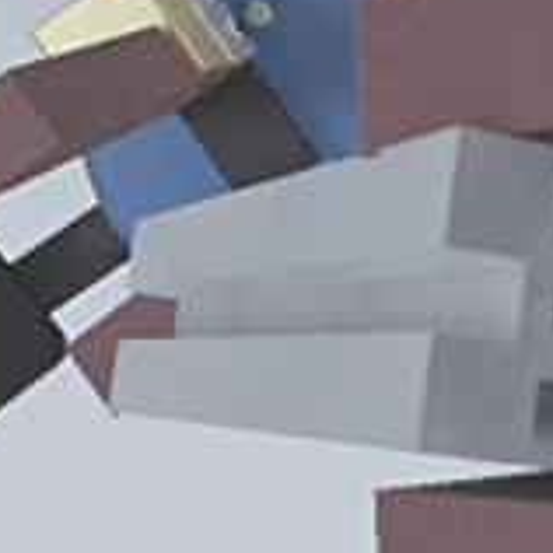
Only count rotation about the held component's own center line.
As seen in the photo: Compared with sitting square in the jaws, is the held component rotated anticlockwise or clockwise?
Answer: clockwise
